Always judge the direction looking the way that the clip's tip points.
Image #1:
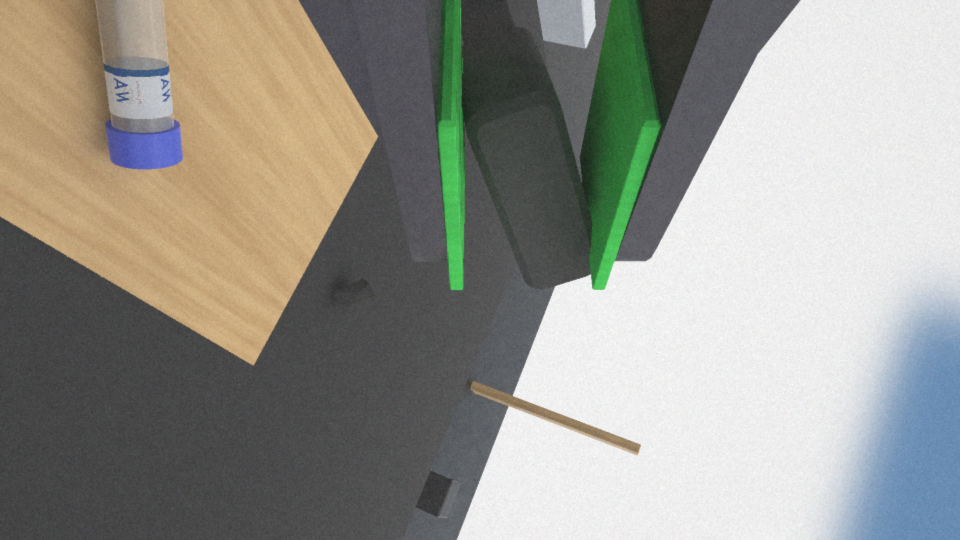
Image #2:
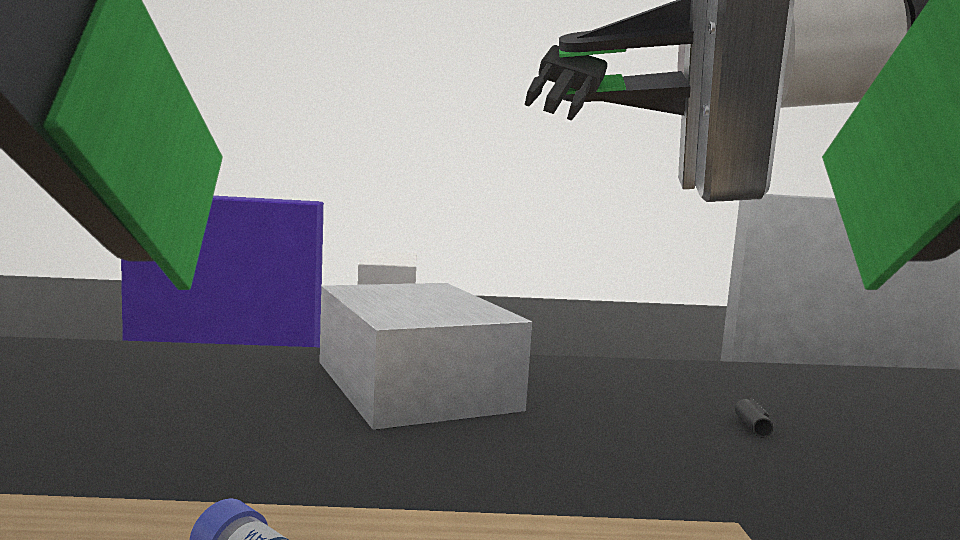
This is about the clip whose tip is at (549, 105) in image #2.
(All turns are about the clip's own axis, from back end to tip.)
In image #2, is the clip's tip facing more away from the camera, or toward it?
Toward
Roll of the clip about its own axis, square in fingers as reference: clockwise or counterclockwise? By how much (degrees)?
18° counterclockwise
